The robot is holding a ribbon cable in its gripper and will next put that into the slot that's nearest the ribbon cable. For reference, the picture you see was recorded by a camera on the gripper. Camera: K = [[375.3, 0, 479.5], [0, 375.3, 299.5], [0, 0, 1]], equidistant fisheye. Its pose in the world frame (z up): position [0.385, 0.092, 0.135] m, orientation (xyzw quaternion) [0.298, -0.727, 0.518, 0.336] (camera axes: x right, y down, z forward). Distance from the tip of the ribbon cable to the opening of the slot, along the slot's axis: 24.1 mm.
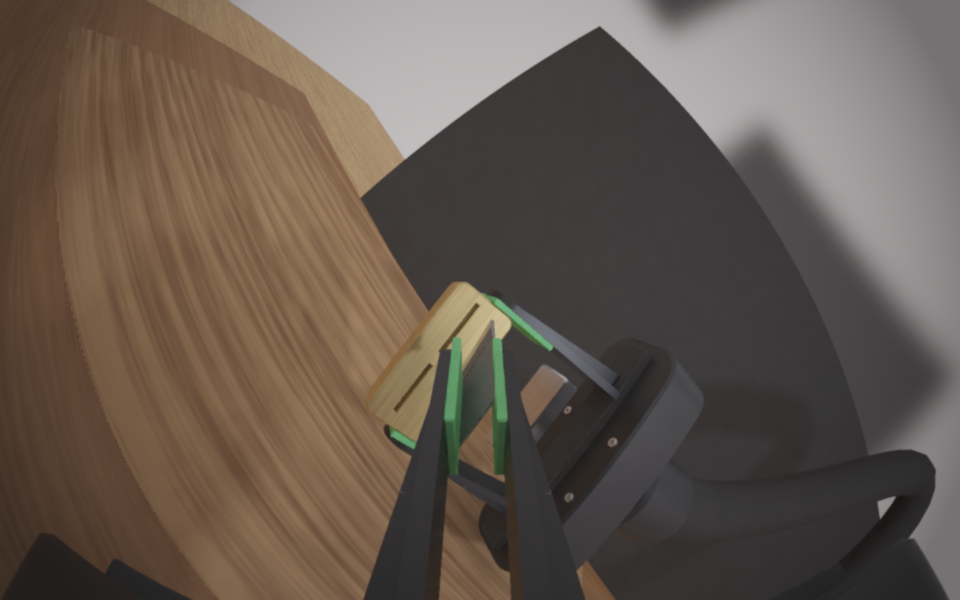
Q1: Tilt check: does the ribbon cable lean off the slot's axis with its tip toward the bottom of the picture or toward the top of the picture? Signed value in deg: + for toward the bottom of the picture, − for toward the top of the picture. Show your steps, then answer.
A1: Tip at [475, 347]
30 mm back along its center line: [474, 407]
If it were straight, that would be at [500, 368]
The difference has a component of 41.3 px toward the bottom of the picture
At about 3.65 px/mm, that's 41.3 / 3.65 = 11.3 mm
Its back end leans asin(11.3 / 30) = 22° that way, so its tip points toward the top of the picture
So: -22
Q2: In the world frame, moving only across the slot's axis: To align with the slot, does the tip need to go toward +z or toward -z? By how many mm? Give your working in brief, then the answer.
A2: Move to the right ≈ -1.4 mm, along [-0.61, -0.30, 0.73]
Move toward the bottom of the picture ≈ -3.3 mm, along [-0.79, 0.23, -0.57]
z: -1.4 × 0.73 + -3.3 × -0.57 = 0.9 mm
So: 0.9 mm +z
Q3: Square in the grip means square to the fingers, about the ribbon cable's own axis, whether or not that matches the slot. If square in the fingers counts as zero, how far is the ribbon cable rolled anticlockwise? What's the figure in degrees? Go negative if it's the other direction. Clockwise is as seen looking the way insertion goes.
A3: -28
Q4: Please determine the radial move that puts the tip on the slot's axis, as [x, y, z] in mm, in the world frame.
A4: [3.4, -0.3, 0.8]
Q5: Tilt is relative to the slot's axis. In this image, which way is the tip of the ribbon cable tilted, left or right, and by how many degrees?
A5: Right, 12 degrees
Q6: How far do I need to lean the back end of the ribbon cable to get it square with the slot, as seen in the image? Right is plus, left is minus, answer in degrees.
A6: 12°
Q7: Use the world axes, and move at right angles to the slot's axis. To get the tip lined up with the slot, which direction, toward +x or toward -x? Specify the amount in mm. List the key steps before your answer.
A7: Move to the right ≈ -1.4 mm, along [-0.61, -0.30, 0.73]
Move toward the bottom of the picture ≈ -3.3 mm, along [-0.79, 0.23, -0.57]
x: -1.4 × -0.61 + -3.3 × -0.79 = 3.5 mm
So: 3.5 mm +x
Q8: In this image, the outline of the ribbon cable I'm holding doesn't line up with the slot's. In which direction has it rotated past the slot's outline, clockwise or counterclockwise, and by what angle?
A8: Counterclockwise, 13°.
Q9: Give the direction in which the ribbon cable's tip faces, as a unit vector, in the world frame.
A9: [0.17, -0.98, 0.02]
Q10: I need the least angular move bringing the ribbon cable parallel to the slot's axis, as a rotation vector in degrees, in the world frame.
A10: [23, 4, -9]
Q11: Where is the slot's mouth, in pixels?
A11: [459, 328]
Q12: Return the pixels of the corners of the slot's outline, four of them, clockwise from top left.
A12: [476, 302], [479, 305], [441, 354], [438, 351]
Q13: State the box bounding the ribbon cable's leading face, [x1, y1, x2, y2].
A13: [458, 319, 494, 373]
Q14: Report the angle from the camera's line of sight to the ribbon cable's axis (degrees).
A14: 33
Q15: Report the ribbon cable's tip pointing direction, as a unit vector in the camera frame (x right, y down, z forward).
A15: [0.00, -0.43, 0.90]
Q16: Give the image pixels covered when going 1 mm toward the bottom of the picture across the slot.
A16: 2.5
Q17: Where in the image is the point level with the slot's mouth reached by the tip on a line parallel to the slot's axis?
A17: [462, 336]
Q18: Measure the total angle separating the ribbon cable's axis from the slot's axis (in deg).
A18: 25
